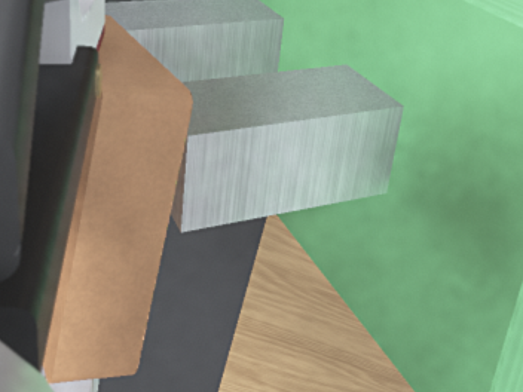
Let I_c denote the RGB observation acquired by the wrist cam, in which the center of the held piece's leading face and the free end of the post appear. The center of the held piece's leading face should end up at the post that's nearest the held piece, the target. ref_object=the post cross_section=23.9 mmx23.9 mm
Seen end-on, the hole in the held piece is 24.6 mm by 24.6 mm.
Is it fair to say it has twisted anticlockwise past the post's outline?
Yes

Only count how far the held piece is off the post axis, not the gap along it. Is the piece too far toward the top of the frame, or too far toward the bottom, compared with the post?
Too far toward the bottom

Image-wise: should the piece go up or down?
Up

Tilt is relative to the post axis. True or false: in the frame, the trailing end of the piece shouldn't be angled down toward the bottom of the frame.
False

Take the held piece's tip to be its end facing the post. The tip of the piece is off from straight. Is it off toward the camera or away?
away

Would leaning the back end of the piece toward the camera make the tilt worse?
Yes

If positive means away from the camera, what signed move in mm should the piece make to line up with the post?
+4.0 mm

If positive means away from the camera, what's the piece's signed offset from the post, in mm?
-4.0 mm

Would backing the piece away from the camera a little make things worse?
No
